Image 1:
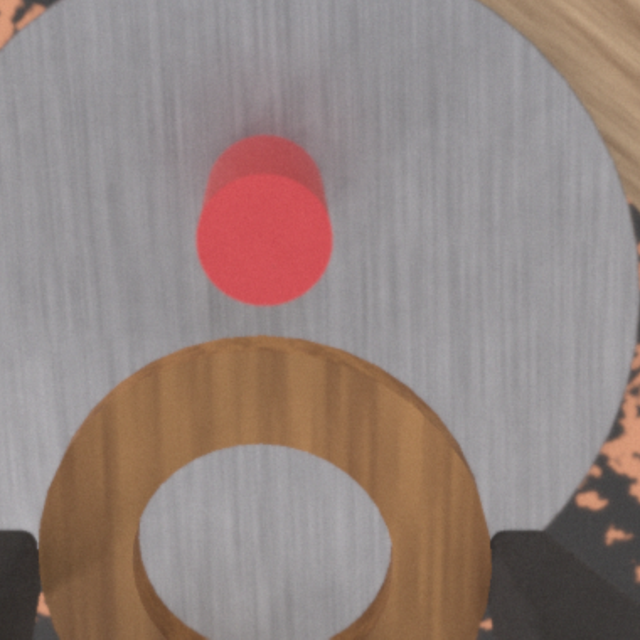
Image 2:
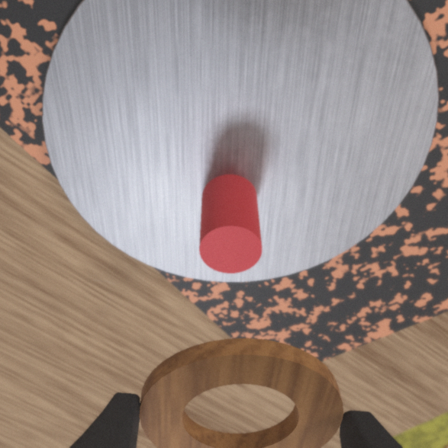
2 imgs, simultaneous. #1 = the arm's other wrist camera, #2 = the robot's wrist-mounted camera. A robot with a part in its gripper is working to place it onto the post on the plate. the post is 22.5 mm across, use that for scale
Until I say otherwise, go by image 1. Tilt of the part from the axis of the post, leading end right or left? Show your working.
Leading end at (264, 540)
10 mm back along its center line: (259, 596)
If it were straight, that would be at (264, 595)
The difference has a component of 4.6 px left
At about 10.27 px/mm, that's 4.6 / 10.27 = 0.4 mm
Its tail end leans asin(0.4 / 10) = 2° that way, so its leading end points right
Final answer: right

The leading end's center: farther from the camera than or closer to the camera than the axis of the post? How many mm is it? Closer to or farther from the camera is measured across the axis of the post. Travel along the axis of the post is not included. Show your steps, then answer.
Image 1: leading end at (264, 540), post at (264, 240)
Image 2: leading end at (238, 402), post at (230, 250)
Let g be the gap along the axis, d the offset away from image 1's camera, and s the offset to the right in image 1
s ≈ 0.5 mm
In image 1 it looks 31.6 mm out along the axis: 0.28 g + 0.96 d = 31.6
In image 2 it looks 35.9 mm out along the axis: 0.65 g - 0.75 d - 0.08 s = 35.9
Solving: g = 69.8 mm, d = 12.6 mm
Final answer: farther, 12.6 mm
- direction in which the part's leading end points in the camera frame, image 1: [0.05, -0.21, 0.98]
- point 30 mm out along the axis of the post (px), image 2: (232, 313)
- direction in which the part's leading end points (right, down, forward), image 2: [0.03, -0.60, 0.80]
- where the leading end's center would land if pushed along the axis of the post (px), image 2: (232, 222)
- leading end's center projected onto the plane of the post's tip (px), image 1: (266, 313)

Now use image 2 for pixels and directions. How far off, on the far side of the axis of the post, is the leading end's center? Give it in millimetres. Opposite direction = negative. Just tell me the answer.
-12.5

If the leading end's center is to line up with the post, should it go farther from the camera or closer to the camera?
farther
